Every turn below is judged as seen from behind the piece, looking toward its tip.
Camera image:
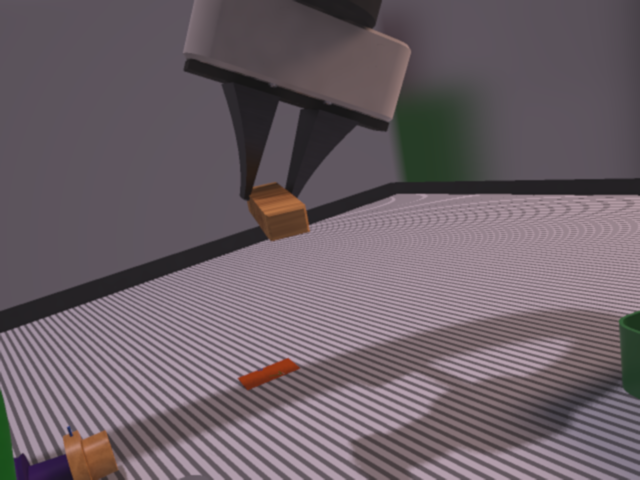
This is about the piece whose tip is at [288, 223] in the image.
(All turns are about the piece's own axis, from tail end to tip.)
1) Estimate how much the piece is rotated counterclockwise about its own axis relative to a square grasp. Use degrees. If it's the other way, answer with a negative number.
-26.5

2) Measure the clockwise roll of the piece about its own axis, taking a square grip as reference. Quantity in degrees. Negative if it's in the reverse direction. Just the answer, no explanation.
26.5
